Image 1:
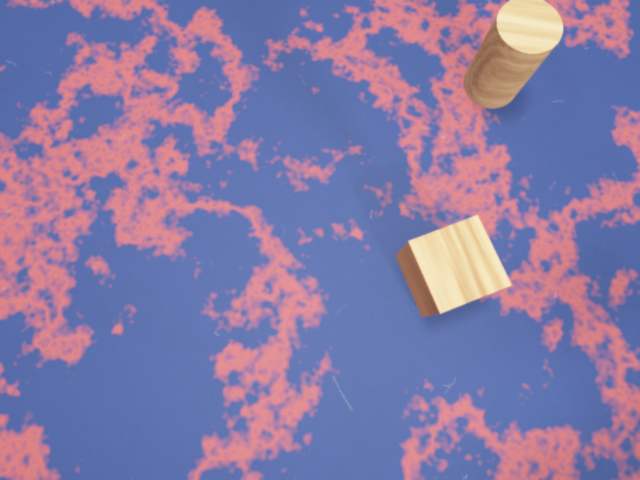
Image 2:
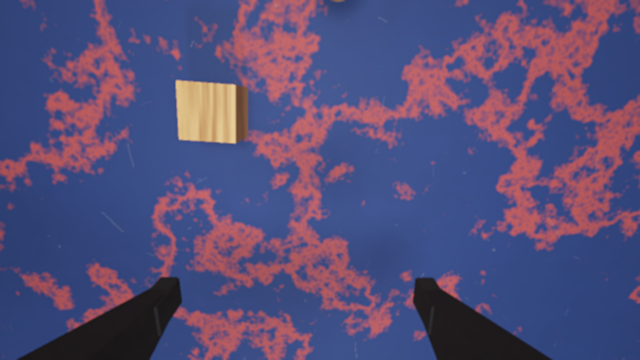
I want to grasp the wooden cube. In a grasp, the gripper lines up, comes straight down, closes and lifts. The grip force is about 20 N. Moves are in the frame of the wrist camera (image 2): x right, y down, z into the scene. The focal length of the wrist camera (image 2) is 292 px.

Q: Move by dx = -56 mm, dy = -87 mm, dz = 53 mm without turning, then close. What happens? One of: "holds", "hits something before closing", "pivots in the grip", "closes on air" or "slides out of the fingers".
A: holds

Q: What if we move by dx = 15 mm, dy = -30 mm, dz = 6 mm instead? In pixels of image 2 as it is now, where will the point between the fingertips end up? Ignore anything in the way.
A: (333, 218)

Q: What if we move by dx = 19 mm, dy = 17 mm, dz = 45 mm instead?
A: (337, 290)

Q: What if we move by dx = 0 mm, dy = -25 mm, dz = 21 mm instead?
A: (301, 224)
